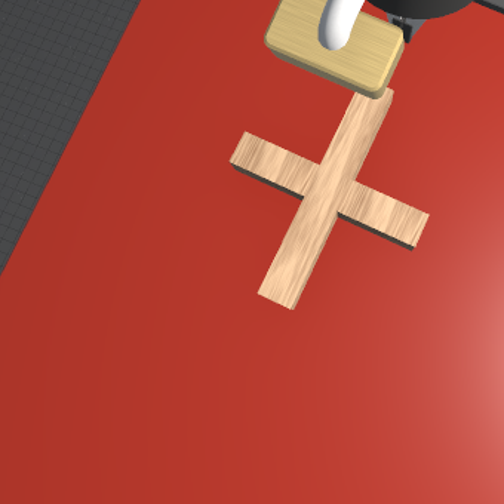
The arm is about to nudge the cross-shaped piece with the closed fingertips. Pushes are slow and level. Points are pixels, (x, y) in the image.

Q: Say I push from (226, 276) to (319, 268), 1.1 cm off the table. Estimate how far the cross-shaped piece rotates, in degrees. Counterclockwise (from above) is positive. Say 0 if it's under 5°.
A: 25
